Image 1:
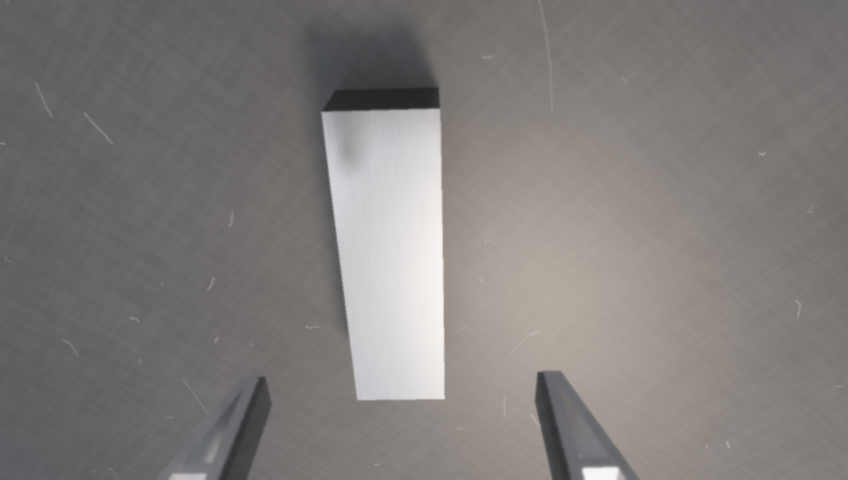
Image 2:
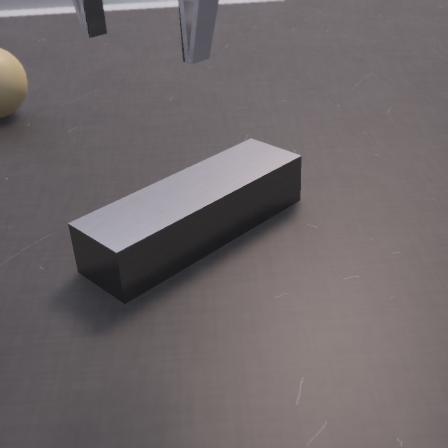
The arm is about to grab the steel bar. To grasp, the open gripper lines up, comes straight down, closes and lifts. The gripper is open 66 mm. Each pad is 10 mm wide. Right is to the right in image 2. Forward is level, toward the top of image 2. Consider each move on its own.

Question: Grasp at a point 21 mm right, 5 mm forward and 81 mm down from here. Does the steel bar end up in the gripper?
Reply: Yes.

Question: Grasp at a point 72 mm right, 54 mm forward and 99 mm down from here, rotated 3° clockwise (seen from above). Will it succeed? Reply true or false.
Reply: false

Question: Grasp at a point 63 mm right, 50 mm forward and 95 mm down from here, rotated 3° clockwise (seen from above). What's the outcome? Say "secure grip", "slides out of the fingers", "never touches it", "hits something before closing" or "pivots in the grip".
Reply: pivots in the grip

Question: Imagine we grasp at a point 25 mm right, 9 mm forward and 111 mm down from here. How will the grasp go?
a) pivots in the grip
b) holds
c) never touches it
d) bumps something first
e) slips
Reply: d

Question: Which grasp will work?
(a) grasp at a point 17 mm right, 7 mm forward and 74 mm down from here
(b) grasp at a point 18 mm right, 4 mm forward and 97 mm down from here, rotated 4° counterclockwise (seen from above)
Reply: (b)
